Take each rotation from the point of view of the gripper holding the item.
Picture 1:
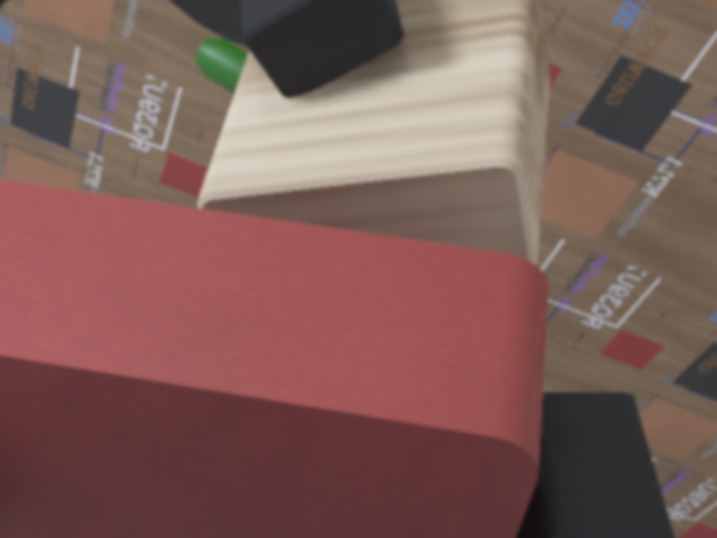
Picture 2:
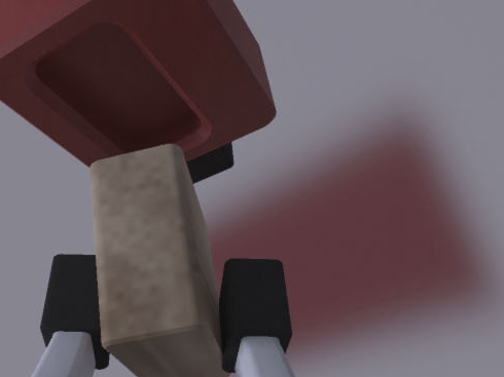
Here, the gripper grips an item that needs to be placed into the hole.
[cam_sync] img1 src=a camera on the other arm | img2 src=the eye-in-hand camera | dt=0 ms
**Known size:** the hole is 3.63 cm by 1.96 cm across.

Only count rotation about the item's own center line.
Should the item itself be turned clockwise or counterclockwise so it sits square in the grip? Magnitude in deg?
clockwise, 13 deg
